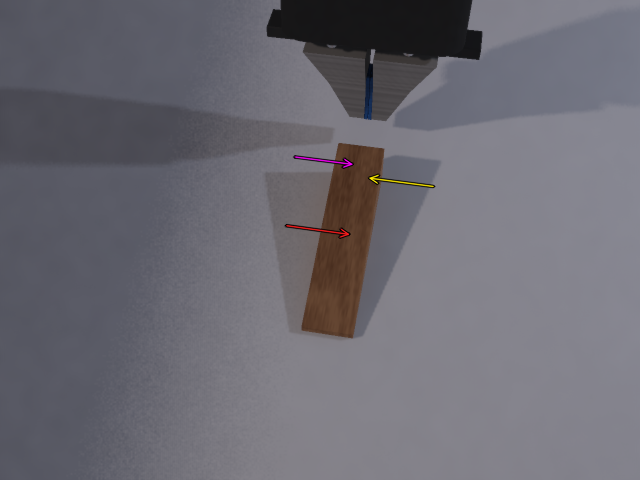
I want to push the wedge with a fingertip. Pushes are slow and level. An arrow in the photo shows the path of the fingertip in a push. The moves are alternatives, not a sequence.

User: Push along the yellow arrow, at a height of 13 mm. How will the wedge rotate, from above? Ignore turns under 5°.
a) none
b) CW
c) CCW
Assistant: c

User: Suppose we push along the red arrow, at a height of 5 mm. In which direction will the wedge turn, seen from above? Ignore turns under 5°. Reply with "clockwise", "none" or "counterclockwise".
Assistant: counterclockwise
